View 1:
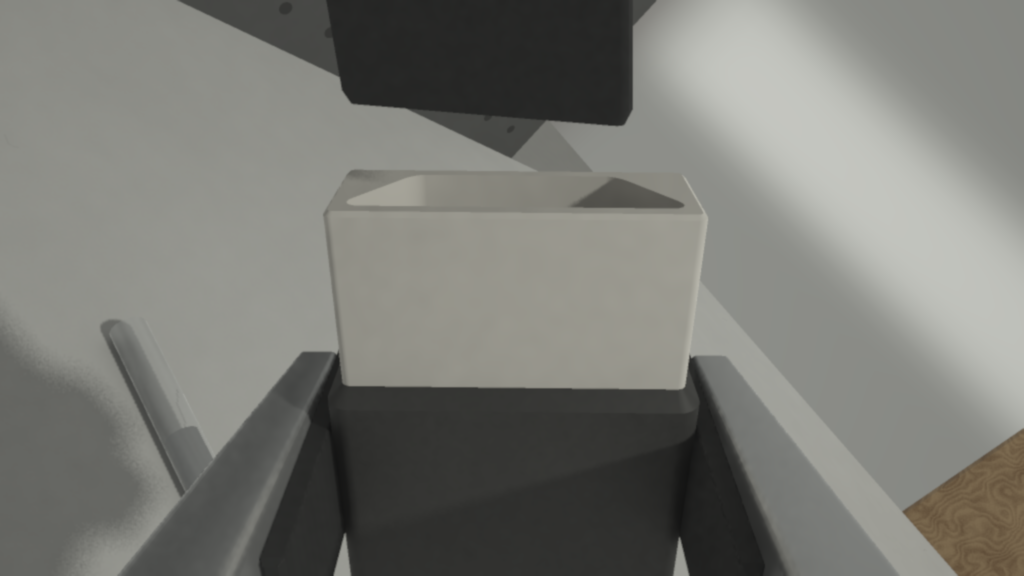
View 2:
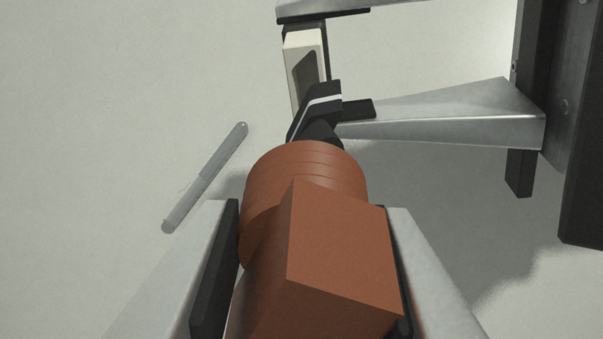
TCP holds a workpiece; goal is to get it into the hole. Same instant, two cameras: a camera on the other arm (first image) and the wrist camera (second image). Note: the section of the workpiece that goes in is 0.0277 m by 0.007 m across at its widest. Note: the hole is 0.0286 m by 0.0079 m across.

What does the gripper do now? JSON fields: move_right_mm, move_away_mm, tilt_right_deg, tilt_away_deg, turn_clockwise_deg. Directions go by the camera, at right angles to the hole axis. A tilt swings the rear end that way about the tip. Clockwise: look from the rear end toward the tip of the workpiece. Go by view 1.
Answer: {"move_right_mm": 2.0, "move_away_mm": -0.1, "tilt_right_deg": 5, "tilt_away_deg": -1, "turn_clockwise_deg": -31}
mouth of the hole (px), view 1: [515, 190]
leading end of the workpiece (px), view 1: [492, 104]
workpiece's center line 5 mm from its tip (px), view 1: [487, 42]
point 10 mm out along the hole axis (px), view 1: [516, 75]
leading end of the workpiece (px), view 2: [308, 114]
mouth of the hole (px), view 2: [308, 98]
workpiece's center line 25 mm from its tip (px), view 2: [306, 164]
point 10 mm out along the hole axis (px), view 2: [307, 111]
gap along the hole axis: 7.6 mm
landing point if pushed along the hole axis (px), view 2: [309, 104]
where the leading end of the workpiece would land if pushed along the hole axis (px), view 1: [493, 190]
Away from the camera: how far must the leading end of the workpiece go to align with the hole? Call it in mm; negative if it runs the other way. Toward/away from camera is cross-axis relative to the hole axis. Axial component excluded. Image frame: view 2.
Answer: -1.9
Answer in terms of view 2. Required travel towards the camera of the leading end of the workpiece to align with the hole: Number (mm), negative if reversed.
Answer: 1.9
